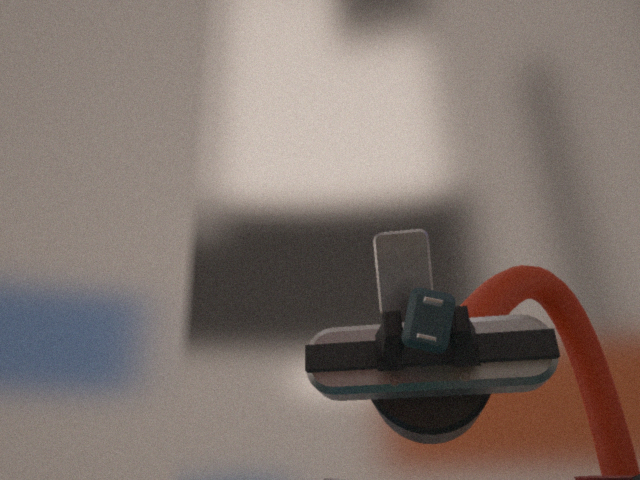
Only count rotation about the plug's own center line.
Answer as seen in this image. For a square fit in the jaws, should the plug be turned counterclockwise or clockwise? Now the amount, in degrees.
17 deg counterclockwise
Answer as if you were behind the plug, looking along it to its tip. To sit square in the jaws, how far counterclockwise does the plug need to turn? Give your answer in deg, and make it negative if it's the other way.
-17
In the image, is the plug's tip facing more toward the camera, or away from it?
toward
